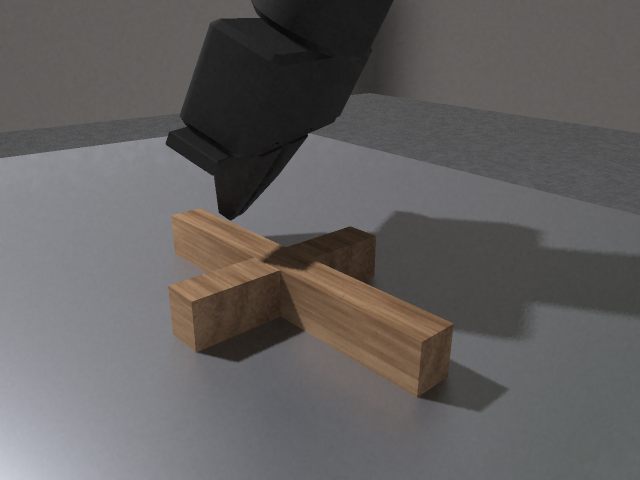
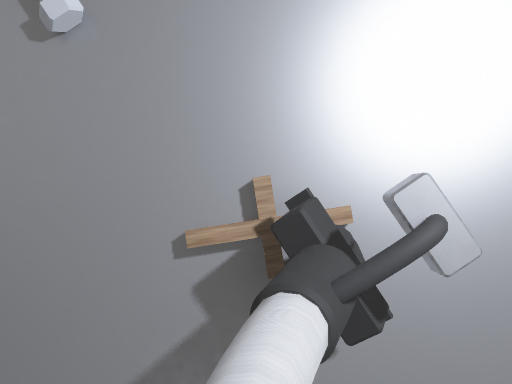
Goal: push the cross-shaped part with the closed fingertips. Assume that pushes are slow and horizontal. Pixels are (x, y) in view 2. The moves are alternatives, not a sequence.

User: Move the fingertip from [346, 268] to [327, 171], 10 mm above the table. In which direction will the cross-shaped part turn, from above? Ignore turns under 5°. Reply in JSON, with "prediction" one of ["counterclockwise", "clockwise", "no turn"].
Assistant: {"prediction": "counterclockwise"}

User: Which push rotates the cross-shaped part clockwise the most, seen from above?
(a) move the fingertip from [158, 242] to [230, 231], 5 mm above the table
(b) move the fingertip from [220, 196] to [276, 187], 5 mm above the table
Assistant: (b)

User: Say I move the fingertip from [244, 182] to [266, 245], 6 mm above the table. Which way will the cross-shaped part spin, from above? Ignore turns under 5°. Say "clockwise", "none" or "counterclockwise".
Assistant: counterclockwise
